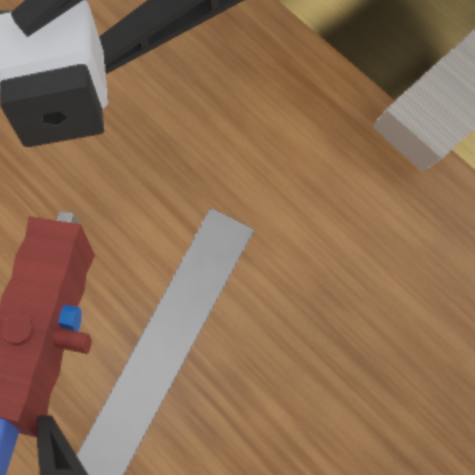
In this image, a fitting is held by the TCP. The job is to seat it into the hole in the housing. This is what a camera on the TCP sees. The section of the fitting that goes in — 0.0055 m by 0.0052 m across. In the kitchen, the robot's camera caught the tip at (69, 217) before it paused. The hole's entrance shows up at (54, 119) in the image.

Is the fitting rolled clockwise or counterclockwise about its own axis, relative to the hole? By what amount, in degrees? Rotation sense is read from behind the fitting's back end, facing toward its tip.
Unclear from this view: somewhere between 10° clockwise and 19° counterclockwise. A closer look or another angle would help.
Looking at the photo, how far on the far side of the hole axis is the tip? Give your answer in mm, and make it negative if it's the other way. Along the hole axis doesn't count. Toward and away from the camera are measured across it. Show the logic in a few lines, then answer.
Tip at (69, 217), hole at (54, 119)
Gap along the axis ≈ 20.4 mm
Pushed straight in, it lands at (63, 139)
Its miss has a component of 20.4 px to the far side
Scale that way ≈ 2.28 px/mm
Offset = 20.4 / 2.28 = 8.9 mm
Final answer: 8.9
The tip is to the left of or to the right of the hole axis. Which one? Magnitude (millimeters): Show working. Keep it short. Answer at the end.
Tip at (69, 217), hole at (54, 119)
Gap along the axis ≈ 20.4 mm
Pushed straight in, it lands at (63, 139)
Its miss has a component of 8.0 px right
Scale that way ≈ 4.33 px/mm
Offset = 8.0 / 4.33 = 1.8 mm
Final answer: right, 1.8 mm
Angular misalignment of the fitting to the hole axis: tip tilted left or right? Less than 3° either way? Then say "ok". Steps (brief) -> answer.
Tip at (69, 217)
30 mm back along its center line: (29, 339)
If it were straight, that would be at (78, 345)
The difference has a component of 47.9 px left
At about 4.72 px/mm, that's 47.9 / 4.72 = 10.1 mm
Its back end leans asin(10.1 / 30) = 20° that way, so its tip points right
Final answer: right
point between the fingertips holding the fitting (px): (6, 428)
